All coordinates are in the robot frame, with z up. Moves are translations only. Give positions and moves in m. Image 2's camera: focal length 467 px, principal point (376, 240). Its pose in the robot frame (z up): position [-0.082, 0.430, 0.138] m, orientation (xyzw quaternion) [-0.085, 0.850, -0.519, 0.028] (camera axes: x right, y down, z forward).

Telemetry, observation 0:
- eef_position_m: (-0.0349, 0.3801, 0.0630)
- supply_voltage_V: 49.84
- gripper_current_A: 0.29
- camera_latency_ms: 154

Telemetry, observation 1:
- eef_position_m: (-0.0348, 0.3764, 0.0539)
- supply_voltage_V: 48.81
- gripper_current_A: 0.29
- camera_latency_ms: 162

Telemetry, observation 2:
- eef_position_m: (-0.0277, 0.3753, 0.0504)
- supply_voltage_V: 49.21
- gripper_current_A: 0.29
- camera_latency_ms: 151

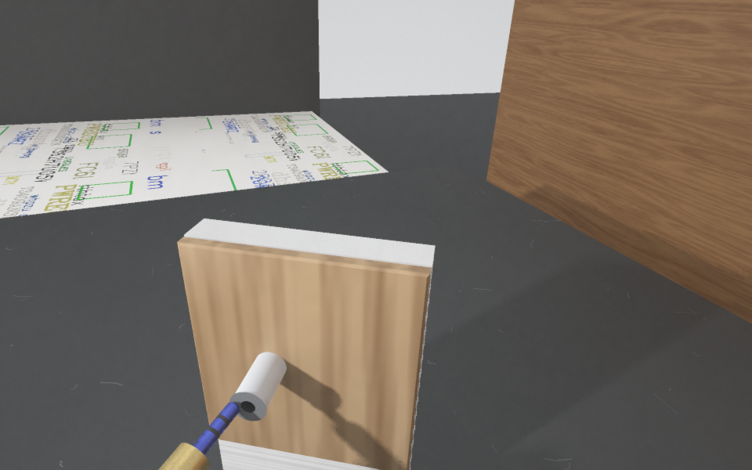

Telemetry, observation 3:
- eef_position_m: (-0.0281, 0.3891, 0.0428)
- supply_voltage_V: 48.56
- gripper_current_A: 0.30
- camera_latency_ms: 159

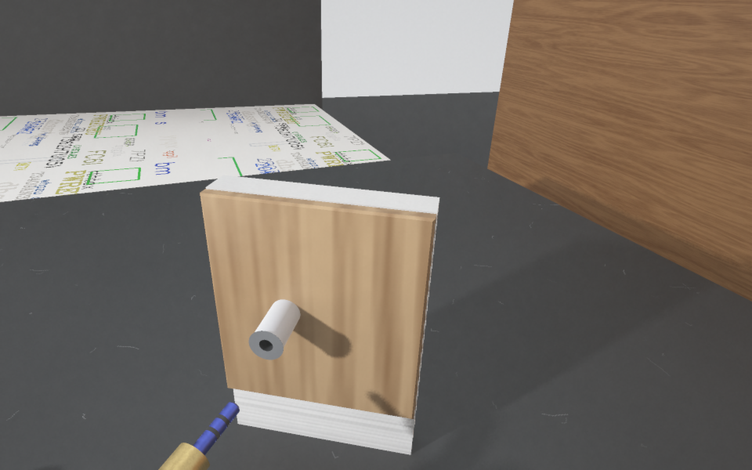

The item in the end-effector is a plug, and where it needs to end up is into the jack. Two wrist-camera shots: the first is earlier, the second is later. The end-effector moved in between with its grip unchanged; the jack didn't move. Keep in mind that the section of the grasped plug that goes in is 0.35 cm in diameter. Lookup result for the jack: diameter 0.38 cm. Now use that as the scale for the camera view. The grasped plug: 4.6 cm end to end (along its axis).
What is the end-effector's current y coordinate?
0.3891
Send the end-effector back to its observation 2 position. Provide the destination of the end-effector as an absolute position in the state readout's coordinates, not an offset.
(-0.0277, 0.3753, 0.0504)
